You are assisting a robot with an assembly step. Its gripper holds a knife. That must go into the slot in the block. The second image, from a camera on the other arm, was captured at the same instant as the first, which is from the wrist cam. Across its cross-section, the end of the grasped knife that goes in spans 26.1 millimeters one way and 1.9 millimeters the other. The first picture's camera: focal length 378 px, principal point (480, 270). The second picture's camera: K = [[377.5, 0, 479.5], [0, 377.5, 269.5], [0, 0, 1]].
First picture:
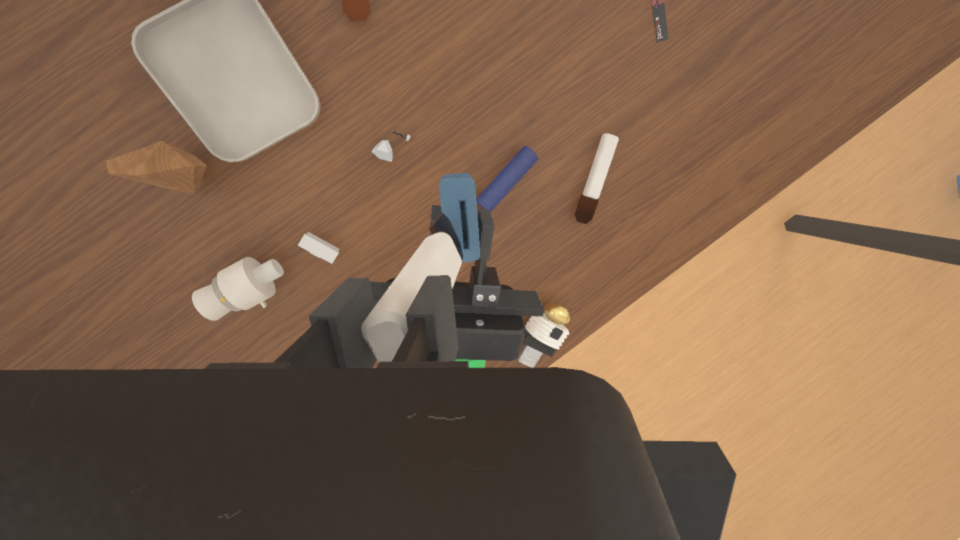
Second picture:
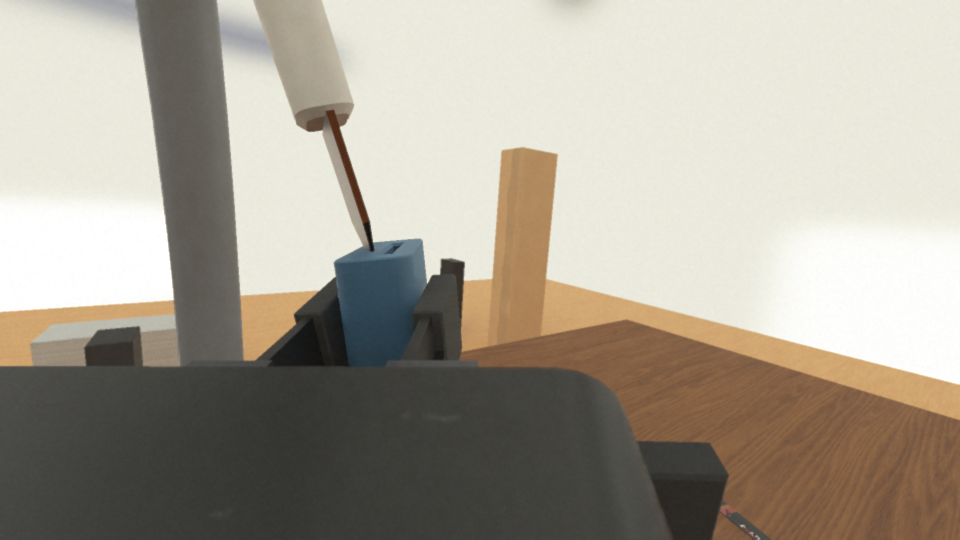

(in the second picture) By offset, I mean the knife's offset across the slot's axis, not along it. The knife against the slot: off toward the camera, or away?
toward the camera
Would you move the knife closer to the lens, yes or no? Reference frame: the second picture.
No
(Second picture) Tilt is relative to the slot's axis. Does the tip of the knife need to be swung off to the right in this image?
No.
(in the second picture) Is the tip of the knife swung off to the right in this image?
Yes.
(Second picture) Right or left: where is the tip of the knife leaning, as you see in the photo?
right
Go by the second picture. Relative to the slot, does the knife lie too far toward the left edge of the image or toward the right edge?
It lies too far toward the left edge.
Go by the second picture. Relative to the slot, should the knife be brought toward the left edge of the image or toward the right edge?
It should be brought toward the right edge.
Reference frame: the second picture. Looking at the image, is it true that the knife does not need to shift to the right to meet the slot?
No
